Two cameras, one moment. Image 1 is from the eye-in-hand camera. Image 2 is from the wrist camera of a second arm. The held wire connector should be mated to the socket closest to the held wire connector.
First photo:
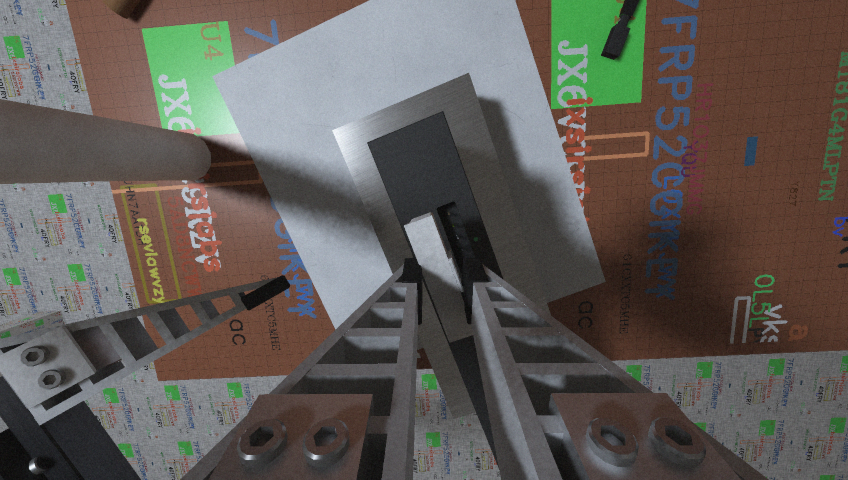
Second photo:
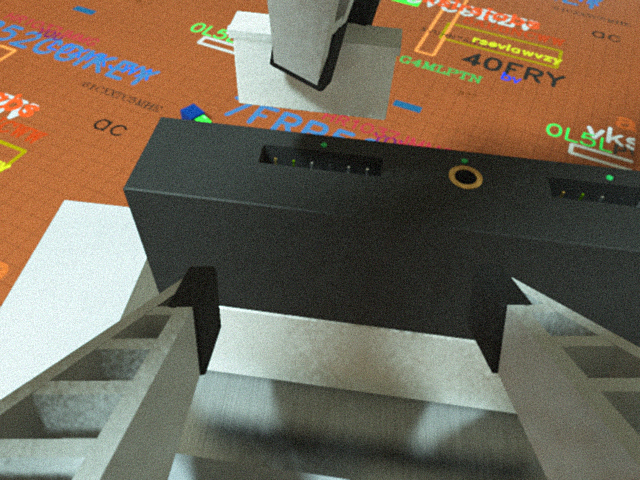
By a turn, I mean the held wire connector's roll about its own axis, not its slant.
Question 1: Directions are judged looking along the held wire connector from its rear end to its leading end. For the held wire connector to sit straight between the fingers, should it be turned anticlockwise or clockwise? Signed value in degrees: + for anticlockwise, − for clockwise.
-20
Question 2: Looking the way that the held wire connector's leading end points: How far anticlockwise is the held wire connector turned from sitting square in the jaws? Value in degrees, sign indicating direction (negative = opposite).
20
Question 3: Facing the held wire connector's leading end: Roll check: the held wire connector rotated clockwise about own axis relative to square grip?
yes
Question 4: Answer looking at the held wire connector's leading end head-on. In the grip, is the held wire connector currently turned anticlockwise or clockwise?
clockwise
